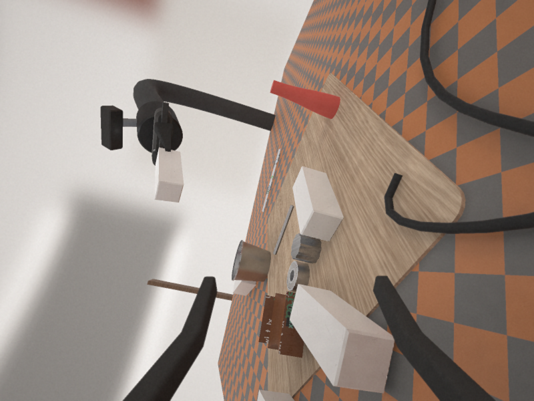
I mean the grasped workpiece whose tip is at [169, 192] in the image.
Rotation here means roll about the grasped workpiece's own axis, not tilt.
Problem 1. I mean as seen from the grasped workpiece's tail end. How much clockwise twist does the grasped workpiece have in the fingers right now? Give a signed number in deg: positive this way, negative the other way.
-5
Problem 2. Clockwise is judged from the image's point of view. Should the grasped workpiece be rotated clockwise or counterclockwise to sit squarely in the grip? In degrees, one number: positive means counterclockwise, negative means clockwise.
5
